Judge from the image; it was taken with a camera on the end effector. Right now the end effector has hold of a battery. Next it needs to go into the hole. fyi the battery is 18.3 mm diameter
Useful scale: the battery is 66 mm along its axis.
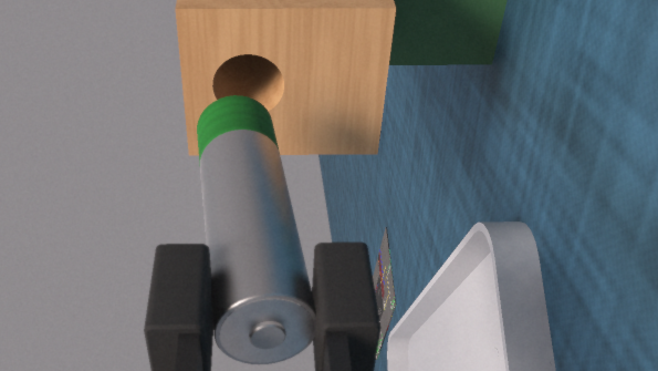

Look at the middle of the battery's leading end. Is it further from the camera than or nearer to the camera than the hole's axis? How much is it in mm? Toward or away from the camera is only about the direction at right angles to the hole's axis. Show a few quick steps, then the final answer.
Leading end at (234, 127), hole at (248, 86)
Gap along the axis ≈ 20.7 mm
Pushed straight in, it lands at (236, 82)
Its miss has a component of 3.8 px nearer to the camera
Scale that way ≈ 3.3 px/mm
Offset = 3.8 / 3.3 = 1.2 mm
Answer: Nearer, 1.2 mm
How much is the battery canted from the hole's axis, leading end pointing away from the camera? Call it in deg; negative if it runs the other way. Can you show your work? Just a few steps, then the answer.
If it were straight, the battery would be seen about 35° from end-on
It's seen about 33° from end-on
Its rear end leans 35 - 33 = 2° nearer to the camera, so its leading end points further from the camera
Answer: 2
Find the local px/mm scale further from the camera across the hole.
3.3
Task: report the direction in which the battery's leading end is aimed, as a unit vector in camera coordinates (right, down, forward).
[-0.13, -0.64, 0.75]
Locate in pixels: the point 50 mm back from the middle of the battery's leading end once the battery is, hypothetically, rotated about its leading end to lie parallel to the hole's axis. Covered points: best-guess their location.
(229, 280)
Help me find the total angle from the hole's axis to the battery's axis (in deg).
7°
